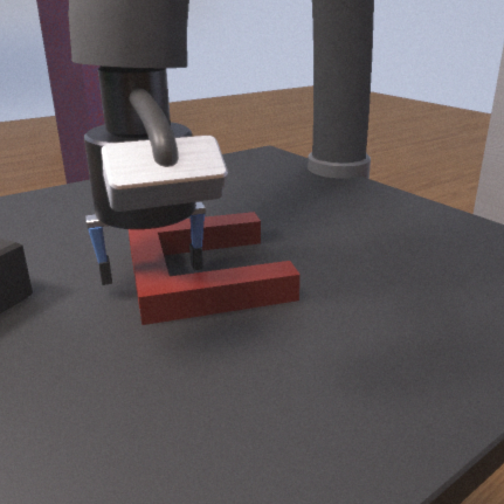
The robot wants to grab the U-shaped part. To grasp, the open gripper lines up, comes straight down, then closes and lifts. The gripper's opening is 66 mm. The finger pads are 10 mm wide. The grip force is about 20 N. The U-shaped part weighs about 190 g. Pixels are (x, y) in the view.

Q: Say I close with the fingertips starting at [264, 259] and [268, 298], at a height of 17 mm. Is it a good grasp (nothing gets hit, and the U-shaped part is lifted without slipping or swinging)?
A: No.
